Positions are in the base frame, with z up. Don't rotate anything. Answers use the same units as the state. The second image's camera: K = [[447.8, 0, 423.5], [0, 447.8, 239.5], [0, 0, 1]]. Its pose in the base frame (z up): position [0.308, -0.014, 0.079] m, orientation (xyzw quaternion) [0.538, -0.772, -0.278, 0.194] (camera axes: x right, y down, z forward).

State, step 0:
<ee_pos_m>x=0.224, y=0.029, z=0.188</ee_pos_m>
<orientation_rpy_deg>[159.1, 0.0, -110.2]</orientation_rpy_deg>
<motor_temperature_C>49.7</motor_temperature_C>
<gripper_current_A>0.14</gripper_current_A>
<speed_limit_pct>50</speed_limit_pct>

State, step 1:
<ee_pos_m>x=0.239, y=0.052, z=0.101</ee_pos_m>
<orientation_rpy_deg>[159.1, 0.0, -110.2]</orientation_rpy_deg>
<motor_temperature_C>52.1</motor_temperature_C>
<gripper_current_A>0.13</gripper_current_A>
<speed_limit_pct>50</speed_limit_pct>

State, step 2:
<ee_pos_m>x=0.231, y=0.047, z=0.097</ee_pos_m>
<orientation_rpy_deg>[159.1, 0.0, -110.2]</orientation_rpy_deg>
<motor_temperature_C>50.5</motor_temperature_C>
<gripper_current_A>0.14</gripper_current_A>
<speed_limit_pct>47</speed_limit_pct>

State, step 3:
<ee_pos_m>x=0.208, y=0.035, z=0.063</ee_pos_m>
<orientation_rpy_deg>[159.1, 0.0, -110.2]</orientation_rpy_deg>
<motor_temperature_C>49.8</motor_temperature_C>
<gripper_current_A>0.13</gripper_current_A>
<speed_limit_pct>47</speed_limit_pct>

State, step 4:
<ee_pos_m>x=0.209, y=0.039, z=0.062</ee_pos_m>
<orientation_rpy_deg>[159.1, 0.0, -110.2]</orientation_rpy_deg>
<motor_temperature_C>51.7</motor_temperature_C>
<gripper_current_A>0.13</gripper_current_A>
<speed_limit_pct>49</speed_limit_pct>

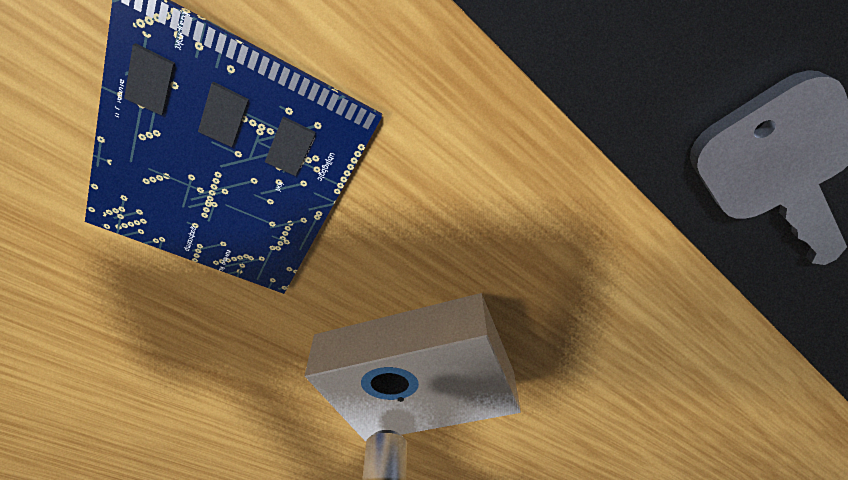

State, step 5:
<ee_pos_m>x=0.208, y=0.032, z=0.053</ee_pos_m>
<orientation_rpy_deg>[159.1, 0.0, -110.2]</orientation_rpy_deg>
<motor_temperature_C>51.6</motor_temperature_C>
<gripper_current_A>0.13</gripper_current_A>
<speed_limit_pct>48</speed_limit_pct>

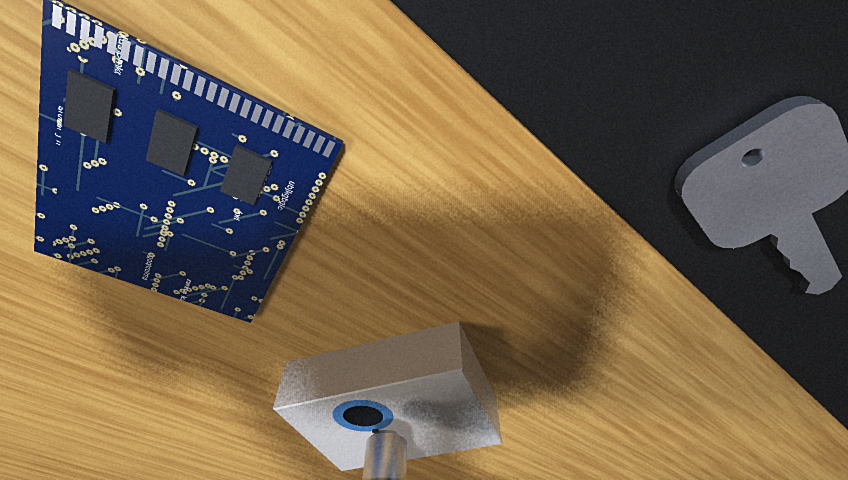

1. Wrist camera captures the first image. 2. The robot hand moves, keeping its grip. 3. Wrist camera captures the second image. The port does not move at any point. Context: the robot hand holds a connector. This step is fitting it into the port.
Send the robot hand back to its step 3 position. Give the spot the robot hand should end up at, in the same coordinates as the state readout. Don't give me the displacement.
x=0.208, y=0.035, z=0.063
